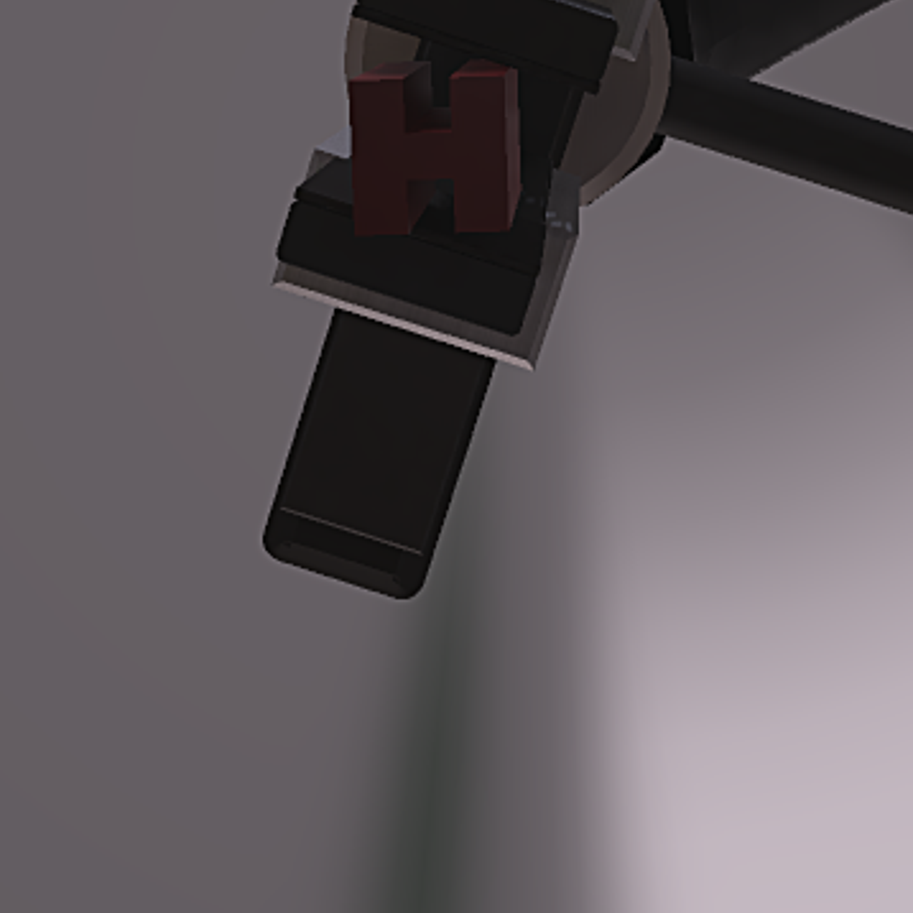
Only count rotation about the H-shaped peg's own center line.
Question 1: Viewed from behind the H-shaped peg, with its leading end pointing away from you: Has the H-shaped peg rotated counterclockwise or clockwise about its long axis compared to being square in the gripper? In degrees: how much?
clockwise, 20°

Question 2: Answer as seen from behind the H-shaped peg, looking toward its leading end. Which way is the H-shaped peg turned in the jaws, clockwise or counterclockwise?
clockwise
